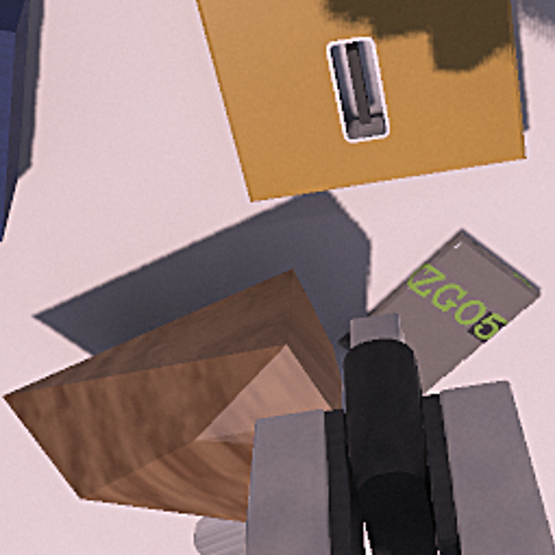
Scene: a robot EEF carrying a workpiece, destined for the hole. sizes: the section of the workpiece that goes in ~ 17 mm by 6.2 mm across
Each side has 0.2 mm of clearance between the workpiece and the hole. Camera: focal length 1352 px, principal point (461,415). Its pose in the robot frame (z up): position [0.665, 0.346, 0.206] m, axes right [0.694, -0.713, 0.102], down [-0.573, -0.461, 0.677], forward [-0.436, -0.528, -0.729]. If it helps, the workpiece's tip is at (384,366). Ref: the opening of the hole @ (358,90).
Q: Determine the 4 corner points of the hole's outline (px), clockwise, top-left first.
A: (328,45), (370,38), (387,134), (348,140)

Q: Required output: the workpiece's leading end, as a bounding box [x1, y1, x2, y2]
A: [348, 310, 418, 419]

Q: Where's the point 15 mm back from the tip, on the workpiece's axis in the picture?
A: (392,450)

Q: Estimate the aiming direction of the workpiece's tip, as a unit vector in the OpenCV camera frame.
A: [-0.10, -0.68, 0.73]

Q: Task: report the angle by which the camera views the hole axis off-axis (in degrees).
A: 29 deg

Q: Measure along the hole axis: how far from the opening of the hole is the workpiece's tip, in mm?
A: 68.8 mm

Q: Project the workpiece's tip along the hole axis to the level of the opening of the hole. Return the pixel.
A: (359,90)

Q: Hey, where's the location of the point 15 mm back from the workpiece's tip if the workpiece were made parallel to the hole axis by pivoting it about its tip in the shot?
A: (392,450)

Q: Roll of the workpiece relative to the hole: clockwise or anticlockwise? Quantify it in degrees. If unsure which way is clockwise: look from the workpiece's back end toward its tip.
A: 0 deg

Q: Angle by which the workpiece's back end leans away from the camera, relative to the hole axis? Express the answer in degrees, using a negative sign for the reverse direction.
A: 0

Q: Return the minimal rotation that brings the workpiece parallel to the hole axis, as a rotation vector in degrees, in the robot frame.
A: [0, 0, 0]

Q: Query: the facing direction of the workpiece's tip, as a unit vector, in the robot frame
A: [0.00, 0.00, -1.00]

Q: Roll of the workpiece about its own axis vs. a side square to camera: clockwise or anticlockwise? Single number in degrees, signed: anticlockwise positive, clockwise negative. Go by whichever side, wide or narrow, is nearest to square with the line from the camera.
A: 5

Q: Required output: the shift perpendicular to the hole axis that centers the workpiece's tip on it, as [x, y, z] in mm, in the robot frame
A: [0.0, 0.0, 0.0]

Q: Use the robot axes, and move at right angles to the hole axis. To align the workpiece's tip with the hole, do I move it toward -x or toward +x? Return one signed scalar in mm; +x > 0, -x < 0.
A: 0.0
